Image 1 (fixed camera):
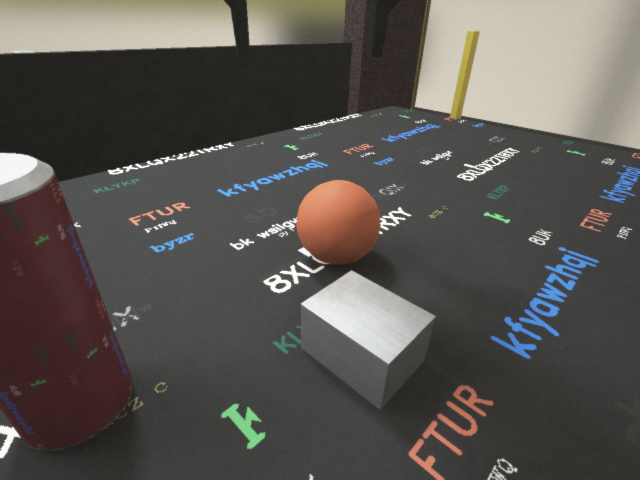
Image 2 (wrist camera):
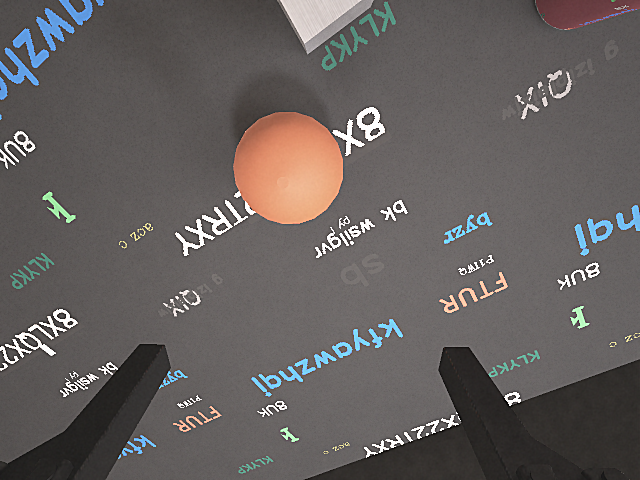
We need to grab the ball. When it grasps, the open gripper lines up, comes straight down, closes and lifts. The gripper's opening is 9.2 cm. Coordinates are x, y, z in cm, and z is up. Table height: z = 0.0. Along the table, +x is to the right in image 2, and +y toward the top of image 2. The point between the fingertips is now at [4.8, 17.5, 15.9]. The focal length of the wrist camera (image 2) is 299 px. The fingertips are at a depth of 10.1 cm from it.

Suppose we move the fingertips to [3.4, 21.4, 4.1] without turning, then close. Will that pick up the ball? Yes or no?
Yes
